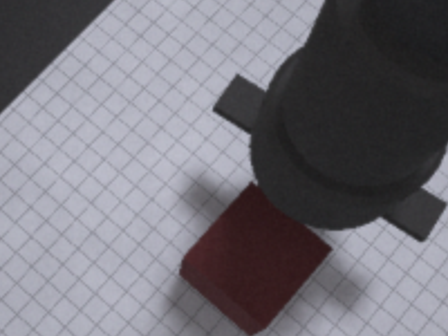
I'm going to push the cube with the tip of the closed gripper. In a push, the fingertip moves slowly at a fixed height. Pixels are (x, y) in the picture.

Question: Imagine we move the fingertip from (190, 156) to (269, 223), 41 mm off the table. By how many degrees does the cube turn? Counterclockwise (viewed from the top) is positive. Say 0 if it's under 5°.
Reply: -27
